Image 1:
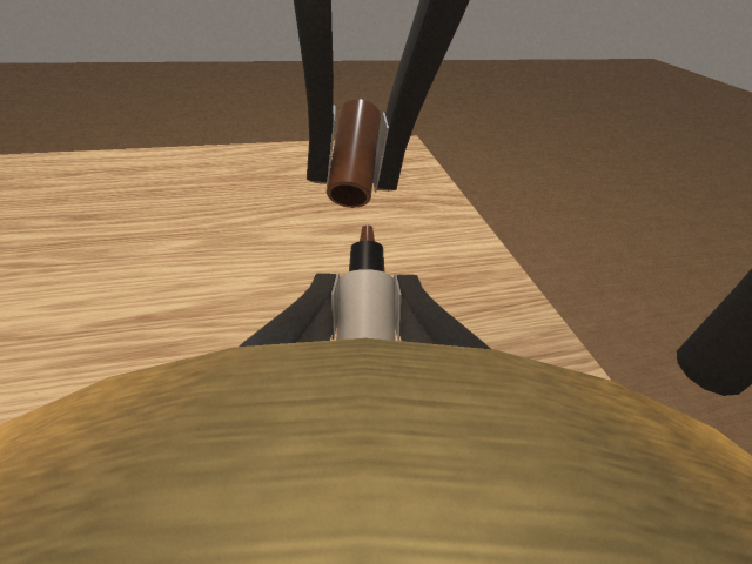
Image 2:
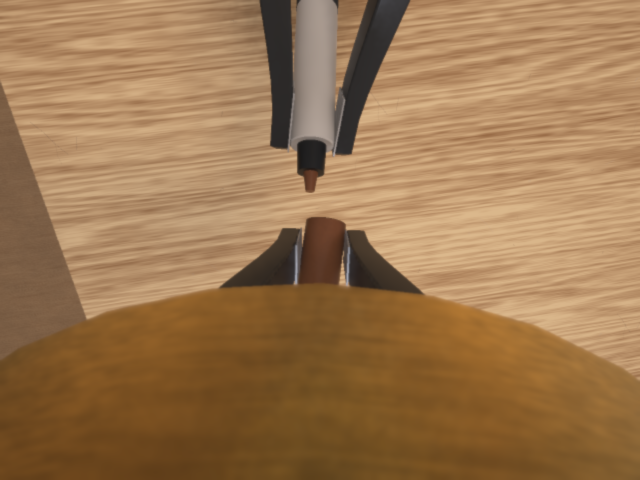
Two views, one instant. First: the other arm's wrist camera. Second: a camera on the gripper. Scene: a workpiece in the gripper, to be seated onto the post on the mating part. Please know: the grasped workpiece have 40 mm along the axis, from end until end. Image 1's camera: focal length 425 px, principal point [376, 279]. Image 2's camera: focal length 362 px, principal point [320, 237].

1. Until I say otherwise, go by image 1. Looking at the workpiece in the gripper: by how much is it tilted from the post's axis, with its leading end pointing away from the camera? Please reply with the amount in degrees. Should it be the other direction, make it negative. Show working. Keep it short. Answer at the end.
Leading end at [348, 195]
30 mm back along its center line: [357, 134]
If it were straight, that would be at [350, 133]
The difference has a component of 0.5 px further from the camera
At about 1.68 px/mm, that's 0.5 / 1.68 = 0.3 mm
Its back end leans asin(0.3 / 30) = 1° that way, so its leading end points nearer to the camera
So: -1
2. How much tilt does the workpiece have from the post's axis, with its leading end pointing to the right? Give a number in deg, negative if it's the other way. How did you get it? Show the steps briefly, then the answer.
Leading end at [348, 195]
30 mm back along its center line: [357, 134]
If it were straight, that would be at [350, 133]
The difference has a component of 6.8 px to the right
At about 2.44 px/mm, that's 6.8 / 2.44 = 2.8 mm
Its back end leans asin(2.8 / 30) = 5° that way, so its leading end points to the left
So: -5
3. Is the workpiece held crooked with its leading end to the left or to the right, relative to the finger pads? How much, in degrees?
5° left
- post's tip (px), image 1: [367, 227]
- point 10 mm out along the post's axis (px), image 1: [367, 204]
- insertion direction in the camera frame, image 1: [0.00, 0.93, -0.37]
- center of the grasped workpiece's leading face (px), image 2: [326, 222]
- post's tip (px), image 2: [310, 191]
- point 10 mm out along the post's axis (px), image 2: [309, 213]
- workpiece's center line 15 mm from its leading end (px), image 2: [321, 256]
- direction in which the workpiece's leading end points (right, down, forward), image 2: [0.13, -0.97, 0.20]
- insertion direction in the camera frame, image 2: [0.03, -0.98, 0.20]
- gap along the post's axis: 13.4 mm
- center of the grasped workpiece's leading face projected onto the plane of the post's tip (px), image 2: [327, 192]
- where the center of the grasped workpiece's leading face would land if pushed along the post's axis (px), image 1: [347, 226]
